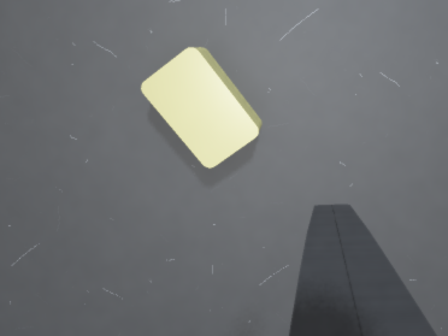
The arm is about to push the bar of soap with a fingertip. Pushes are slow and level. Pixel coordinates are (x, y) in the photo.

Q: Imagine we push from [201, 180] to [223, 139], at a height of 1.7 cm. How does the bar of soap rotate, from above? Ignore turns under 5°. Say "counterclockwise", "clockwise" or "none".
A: counterclockwise
